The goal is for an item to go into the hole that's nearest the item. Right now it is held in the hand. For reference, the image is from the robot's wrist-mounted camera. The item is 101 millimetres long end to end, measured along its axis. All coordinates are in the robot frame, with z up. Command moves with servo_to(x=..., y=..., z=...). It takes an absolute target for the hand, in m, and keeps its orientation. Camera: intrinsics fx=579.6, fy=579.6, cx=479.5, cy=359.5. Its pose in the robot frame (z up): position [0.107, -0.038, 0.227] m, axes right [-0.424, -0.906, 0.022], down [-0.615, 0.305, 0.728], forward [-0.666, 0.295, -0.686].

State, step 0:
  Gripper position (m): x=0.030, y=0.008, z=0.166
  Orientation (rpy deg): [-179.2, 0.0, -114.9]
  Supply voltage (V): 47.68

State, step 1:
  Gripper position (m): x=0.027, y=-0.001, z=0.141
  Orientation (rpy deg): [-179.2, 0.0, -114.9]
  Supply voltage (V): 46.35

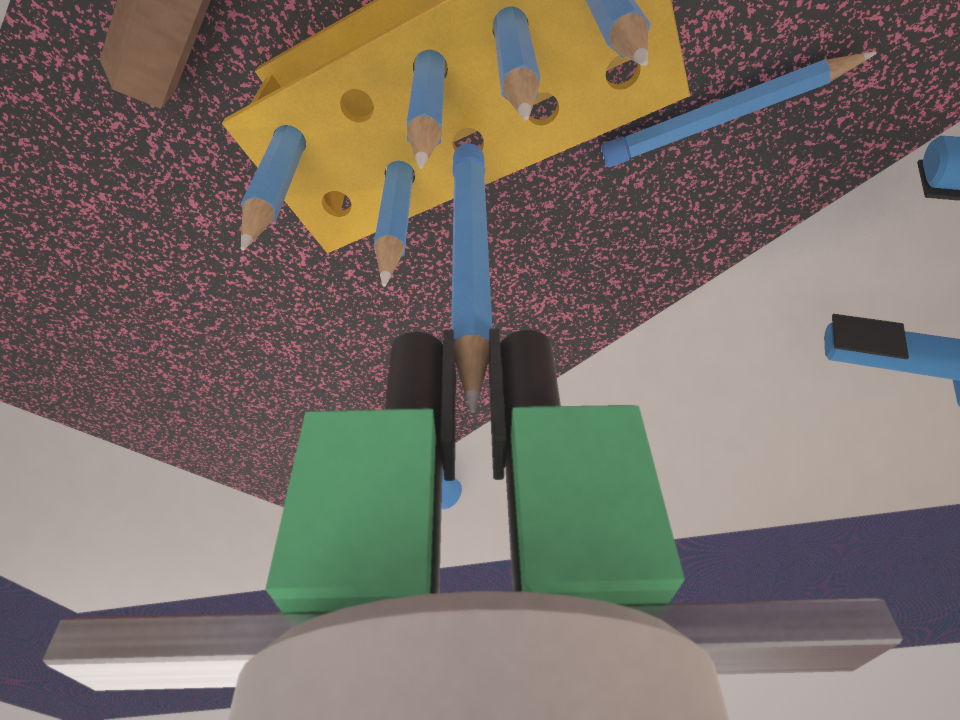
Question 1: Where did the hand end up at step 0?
x=0.030, y=0.008, z=0.166
